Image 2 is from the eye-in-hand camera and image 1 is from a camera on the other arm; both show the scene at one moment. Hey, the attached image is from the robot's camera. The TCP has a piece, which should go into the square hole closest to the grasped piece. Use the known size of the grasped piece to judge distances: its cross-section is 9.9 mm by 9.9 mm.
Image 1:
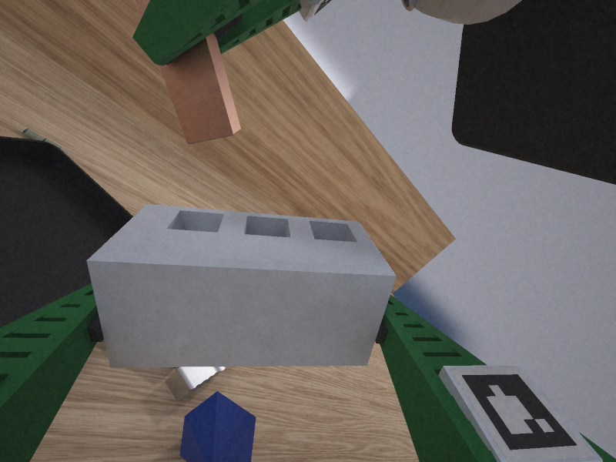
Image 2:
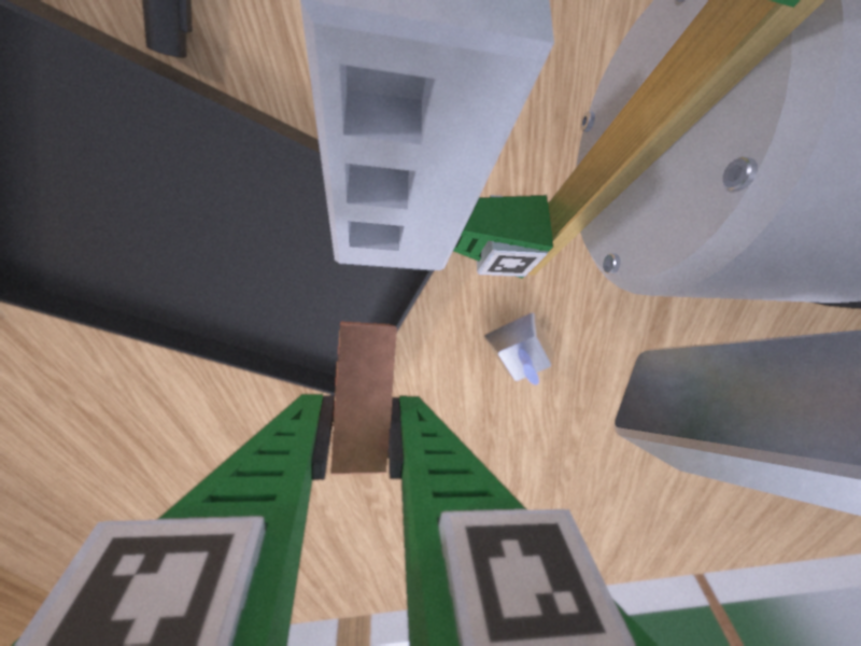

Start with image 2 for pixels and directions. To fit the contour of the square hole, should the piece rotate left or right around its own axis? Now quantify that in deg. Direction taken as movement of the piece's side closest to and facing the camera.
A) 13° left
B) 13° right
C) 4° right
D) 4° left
D

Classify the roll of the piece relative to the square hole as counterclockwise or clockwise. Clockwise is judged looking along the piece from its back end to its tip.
Clockwise

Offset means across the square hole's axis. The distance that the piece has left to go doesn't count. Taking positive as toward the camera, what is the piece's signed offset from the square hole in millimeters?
+4.2 mm

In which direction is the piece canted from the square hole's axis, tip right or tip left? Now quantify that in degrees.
Right, 1°

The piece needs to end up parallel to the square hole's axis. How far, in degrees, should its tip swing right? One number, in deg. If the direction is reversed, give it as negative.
-1

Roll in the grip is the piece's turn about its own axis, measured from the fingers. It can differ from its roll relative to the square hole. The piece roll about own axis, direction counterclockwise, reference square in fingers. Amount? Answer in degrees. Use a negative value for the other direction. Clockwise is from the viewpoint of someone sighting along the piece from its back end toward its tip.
-4

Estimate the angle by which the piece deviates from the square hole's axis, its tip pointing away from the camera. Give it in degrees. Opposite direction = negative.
-18

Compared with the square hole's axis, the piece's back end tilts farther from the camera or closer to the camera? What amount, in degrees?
Farther, 18°
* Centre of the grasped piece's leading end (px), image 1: (216, 137)
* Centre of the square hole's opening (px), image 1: (197, 220)
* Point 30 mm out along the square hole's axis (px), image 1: (194, 87)
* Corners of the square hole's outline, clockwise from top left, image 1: (180, 210), (224, 213), (217, 232), (166, 228)
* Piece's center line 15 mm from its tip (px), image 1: (192, 60)
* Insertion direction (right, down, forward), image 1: [-0.14, 0.90, 0.42]
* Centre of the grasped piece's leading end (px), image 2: (367, 324)
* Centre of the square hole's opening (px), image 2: (375, 237)
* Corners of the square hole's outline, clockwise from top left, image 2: (347, 220), (404, 225), (399, 251), (349, 247)
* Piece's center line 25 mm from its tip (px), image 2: (358, 455)
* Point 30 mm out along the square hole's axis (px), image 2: (368, 377)
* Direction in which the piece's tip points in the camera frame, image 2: [0.08, -1.00, -0.02]
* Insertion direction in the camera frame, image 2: [0.00, -0.96, 0.29]
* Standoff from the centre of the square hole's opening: 20.6 mm
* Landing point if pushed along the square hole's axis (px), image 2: (372, 226)
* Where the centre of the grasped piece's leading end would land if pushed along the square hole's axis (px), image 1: (215, 220)
